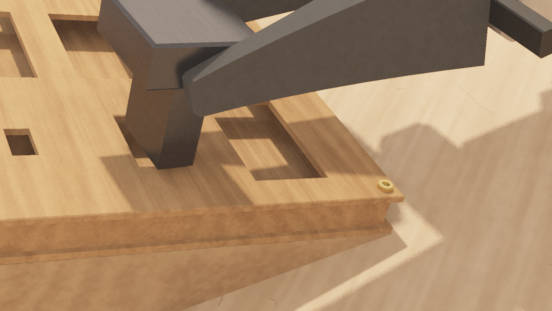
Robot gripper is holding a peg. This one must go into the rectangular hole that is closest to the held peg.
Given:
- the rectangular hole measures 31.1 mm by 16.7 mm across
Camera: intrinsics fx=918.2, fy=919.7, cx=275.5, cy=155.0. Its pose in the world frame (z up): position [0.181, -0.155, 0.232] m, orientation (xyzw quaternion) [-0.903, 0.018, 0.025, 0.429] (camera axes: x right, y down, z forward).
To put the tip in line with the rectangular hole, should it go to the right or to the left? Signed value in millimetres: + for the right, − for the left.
-3

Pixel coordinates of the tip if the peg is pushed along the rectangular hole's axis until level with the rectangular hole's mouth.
(156, 151)

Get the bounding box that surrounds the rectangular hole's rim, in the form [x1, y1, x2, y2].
[113, 114, 187, 166]

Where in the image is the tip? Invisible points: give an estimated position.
(157, 147)

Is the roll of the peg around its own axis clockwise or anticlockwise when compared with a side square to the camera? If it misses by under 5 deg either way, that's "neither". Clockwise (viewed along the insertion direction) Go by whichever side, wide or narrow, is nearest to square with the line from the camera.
anticlockwise

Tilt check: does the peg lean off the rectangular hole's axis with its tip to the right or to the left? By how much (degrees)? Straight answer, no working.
0.0 deg

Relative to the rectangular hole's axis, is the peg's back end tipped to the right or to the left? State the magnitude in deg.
0.0 deg

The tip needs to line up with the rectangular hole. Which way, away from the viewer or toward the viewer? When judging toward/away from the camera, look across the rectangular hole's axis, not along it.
away

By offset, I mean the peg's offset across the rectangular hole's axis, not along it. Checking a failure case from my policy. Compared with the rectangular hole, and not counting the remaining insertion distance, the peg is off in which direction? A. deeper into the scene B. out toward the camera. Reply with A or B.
B

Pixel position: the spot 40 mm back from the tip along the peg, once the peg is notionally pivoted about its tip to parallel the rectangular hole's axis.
(179, 40)

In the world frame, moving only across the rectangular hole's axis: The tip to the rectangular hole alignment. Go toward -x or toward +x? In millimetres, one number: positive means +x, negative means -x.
-3

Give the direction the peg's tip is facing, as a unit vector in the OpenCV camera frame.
[-0.24, 0.83, 0.51]

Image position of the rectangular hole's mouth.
(149, 139)

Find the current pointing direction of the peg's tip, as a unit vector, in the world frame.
[-0.30, -0.13, -0.95]

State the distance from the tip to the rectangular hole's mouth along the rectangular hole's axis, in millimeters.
2 mm

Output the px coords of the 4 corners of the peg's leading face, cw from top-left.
(127, 128), (155, 126), (187, 166), (158, 169)

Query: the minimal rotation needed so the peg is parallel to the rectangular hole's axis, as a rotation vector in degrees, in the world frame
[0, 0, 0]

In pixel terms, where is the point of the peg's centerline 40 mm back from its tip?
(179, 40)

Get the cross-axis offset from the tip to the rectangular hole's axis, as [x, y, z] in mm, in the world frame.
[-2.9, 6.7, 0.0]

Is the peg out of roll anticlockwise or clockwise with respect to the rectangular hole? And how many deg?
anticlockwise, 6.7 deg

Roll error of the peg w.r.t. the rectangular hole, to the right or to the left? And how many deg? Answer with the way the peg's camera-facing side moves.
right, 6.7 deg

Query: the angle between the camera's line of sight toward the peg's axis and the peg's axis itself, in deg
58.4 deg

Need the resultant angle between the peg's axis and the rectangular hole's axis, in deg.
0.0 deg
